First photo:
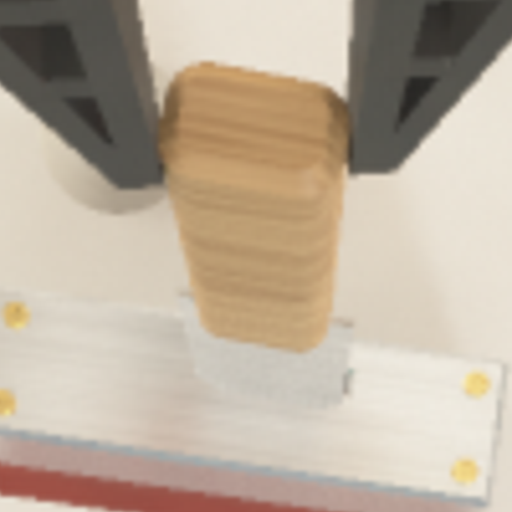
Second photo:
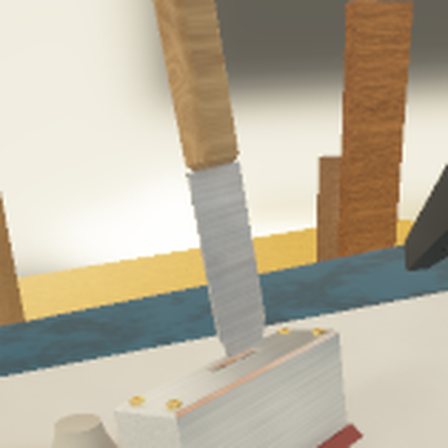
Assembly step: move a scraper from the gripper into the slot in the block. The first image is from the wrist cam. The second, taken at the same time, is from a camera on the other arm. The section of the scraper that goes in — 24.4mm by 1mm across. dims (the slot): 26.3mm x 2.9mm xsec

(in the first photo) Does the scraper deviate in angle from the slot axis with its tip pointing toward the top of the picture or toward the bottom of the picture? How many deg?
down, 1°

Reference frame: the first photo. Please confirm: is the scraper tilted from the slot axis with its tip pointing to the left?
no

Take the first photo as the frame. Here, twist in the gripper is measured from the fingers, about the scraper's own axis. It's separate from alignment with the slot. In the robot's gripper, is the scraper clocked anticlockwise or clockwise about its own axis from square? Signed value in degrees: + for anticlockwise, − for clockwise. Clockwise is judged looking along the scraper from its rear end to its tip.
-14

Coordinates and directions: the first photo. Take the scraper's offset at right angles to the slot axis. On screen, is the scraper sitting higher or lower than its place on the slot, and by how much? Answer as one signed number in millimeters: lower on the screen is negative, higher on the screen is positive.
-6 mm

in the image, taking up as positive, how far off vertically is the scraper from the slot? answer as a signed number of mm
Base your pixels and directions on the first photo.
-6 mm
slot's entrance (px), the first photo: [274, 371]
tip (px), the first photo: [271, 398]
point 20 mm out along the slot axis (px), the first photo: [277, 345]
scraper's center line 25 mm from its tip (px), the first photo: [269, 365]
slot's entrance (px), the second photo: [234, 359]
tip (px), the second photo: [246, 349]
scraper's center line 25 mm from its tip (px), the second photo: [233, 275]
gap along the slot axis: 4 mm
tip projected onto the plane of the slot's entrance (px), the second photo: [247, 359]
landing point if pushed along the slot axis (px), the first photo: [270, 402]
